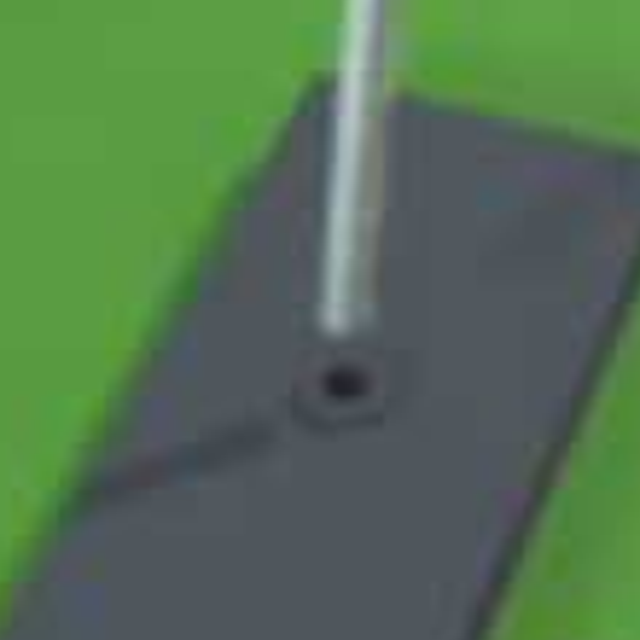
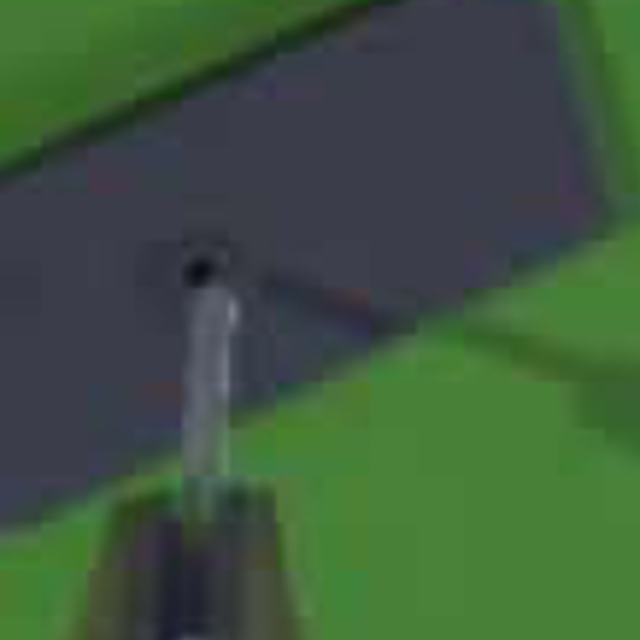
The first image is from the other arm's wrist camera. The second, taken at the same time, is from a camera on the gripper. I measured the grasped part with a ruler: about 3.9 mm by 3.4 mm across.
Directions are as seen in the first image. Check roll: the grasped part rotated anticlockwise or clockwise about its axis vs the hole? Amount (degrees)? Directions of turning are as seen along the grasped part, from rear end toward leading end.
Hard to tell from this view: somewhere between 24° clockwise and 12° anticlockwise. I'd look again from closer, or from another side.
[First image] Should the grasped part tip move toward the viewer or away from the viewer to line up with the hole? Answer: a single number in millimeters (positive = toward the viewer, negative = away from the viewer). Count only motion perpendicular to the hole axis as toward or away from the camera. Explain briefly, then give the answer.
The first image: leading end at [344, 324], hole at [346, 383]
The second image: leading end at [213, 298], hole at [202, 276]
Let g be the gap along the axis, d the offset away from the first image's camera, and s the offset to the right in the first image
s ≈ 0.2 mm
In the first image it looks 4.7 mm out along the axis: 0.65 g + 0.76 d = 4.7
In the second image it looks -0.8 mm across the axis (right is positive): -0.99 d - 0.11 s = -0.8
Solving: g = 6.3 mm, d = 0.8 mm
=> 0.8
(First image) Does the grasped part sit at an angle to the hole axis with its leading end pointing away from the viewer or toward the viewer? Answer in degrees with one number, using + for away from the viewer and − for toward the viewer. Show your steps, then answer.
If it were straight, the grasped part would be seen about 42° from end-on
It's seen about 59° from end-on
Its rear end leans 59 - 42 = 17° away from the viewer, so its leading end points toward the viewer
=> -17
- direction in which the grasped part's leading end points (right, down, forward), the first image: [-0.06, 0.80, 0.60]
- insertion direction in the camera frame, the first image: [0.06, 0.59, 0.81]
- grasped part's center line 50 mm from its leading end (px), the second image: [197, 569]
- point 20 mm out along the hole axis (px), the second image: [260, 337]
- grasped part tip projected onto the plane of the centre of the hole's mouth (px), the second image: [196, 280]
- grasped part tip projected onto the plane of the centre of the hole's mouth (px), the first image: [348, 375]
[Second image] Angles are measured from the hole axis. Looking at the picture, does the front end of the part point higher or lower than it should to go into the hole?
higher
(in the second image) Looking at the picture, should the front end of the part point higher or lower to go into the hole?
lower
